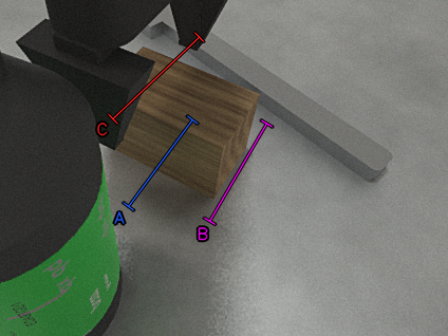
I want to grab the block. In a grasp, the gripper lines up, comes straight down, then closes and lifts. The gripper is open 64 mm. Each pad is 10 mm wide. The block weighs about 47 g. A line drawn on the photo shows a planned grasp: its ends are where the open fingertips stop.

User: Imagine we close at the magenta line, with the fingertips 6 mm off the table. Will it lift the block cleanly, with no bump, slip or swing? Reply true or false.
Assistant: true
